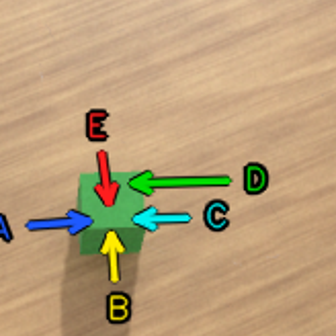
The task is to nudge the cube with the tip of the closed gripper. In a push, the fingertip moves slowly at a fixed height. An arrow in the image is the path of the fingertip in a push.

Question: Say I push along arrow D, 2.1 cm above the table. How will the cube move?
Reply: It slides, and turns counterclockwise by about 25° (seen from above).
